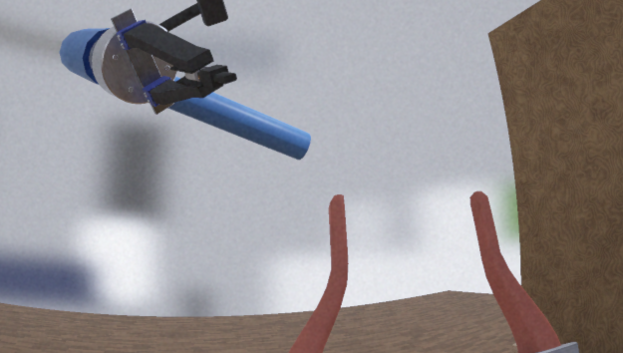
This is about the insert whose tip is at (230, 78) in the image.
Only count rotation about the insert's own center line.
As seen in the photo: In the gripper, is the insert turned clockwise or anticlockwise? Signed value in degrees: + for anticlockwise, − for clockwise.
-10
